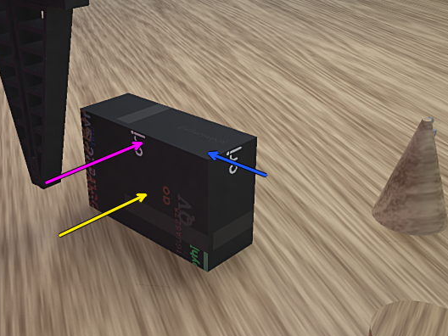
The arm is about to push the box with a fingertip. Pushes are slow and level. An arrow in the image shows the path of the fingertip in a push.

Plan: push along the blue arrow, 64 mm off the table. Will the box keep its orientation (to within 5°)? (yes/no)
yes
